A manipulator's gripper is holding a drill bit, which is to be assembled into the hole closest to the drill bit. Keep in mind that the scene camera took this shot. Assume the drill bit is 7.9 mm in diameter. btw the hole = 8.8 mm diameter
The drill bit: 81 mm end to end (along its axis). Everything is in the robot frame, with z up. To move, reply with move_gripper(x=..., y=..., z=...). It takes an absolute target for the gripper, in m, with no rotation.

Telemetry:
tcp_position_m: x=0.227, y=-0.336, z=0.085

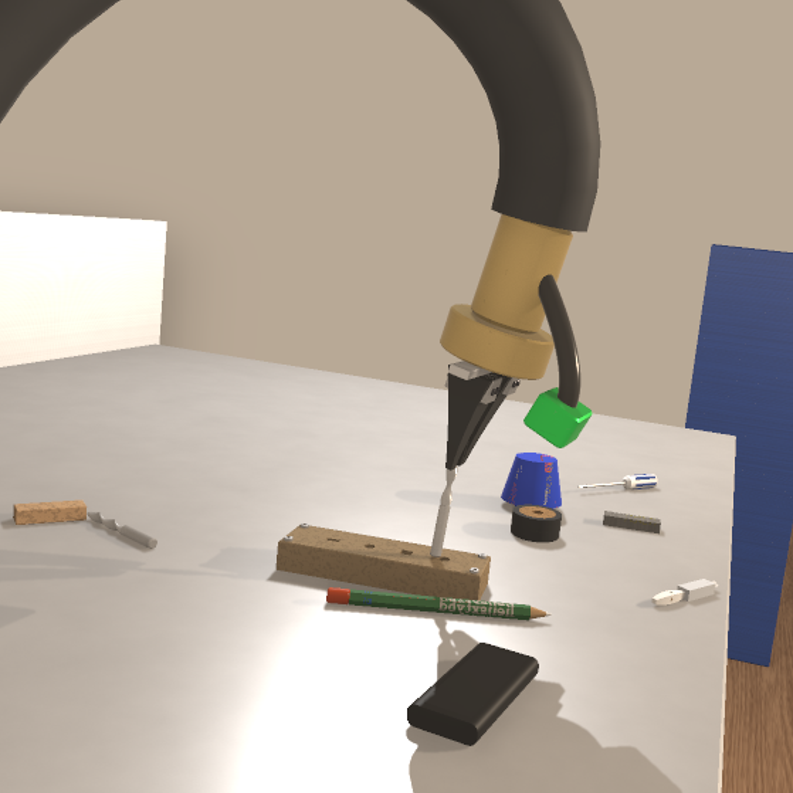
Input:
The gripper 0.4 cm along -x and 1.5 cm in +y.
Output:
move_gripper(x=0.223, y=-0.321, z=0.085)
